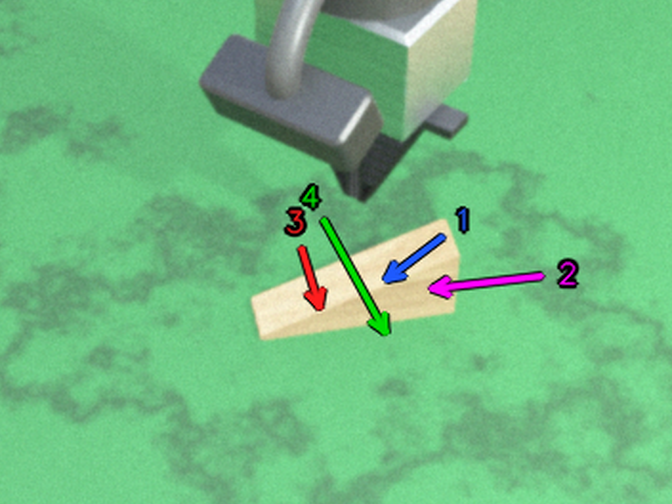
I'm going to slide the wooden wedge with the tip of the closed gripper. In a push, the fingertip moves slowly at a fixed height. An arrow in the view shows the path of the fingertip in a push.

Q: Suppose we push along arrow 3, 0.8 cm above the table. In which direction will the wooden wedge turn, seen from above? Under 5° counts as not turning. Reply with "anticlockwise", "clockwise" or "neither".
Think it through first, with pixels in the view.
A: The push goes from (301, 248) to (319, 306).
In the view, it goes mostly down.
The center of mass is at (380, 284). Projected to the push's height, it's at (380, 291).
The push's line passes left of the center of mass.
Pushing down, left of the center of mass, turns it counterclockwise.
Answer: anticlockwise
